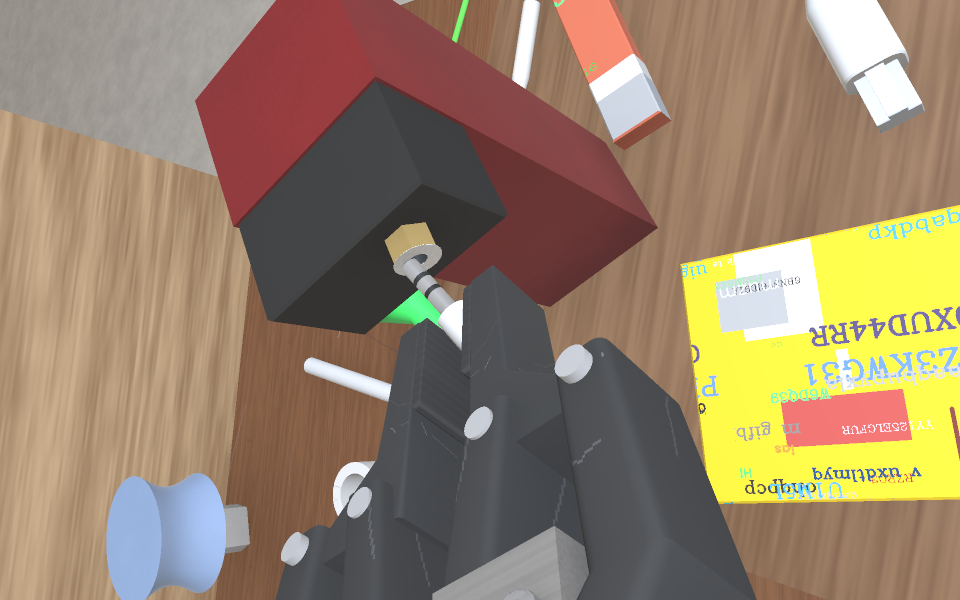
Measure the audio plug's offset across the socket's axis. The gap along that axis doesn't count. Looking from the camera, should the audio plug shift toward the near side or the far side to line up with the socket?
Far side
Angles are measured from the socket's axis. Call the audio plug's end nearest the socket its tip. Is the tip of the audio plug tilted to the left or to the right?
The tip is tilted to the left.
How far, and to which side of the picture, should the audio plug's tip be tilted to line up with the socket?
16° to the right
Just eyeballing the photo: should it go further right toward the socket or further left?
It should go further right.
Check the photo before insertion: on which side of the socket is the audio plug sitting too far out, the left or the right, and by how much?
The left, 2.0 mm
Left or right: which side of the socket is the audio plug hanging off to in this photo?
left
